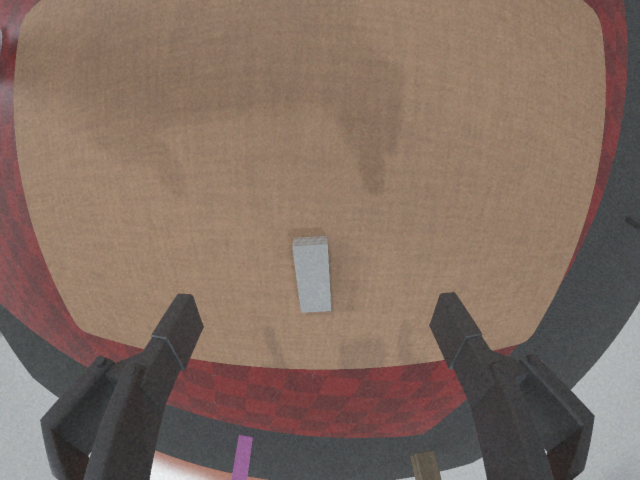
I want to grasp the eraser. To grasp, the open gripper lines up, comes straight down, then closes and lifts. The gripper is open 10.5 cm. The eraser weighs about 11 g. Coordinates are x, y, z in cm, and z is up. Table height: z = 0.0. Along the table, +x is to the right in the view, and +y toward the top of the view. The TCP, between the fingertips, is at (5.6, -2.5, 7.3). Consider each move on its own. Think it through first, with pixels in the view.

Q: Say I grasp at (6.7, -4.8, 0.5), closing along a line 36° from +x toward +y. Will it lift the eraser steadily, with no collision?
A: Open fingertips: (274, 306) and (397, 232)
Their height above the table: 0.5 cm
Way in: clear.
The fingers overlap it by 0.7 cm from their tips.
Width at the pads: 2.6 cm
Once gripped, the pads press on it head-on.
Weight: about 11 g
Center of mass: (313, 276), 0.7 cm horizontally from the middle of where it's gripped
The pads can hold that.
Answer: Yes.

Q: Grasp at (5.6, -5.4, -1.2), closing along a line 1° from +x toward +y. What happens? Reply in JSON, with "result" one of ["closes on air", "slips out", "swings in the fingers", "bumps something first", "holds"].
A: Open fingertips: (248, 268) and (384, 265)
Their height above the table: -1.2 cm
Way in: a finger hits the table at (400, 262).
Answer: {"result": "bumps something first"}

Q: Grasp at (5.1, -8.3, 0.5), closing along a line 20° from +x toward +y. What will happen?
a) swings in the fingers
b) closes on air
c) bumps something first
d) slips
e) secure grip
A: Open fingertips: (251, 326) and (377, 291)
Their height above the table: 0.5 cm
Way in: clear.
The fingers overlap it by 0.7 cm from their tips.
They meet a corner or a slope.
That's too steep for friction to hold.
Answer: d

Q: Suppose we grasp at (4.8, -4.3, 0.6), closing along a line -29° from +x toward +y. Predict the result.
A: Open fingertips: (233, 232) and (368, 295)
Their height above the table: 0.6 cm
Way in: clear.
The fingers overlap it by 0.6 cm from their tips.
Width at the pads: 3.3 cm
Once gripped, the pads press on it head-on.
Weight: about 11 g
Center of mass: (313, 276), 0.4 cm horizontally from the middle of where it's gripped
The pads can hold that.
Answer: It's held firmly, and lifts cleanly.

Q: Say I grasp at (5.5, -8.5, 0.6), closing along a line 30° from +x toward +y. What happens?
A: Open fingertips: (261, 335) and (378, 284)
Their height above the table: 0.6 cm
Way in: clear.
The fingers overlap it by 0.6 cm from their tips.
They meet a corner or a slope.
That's too steep for friction to hold.
Answer: It slips out as the fingers close.
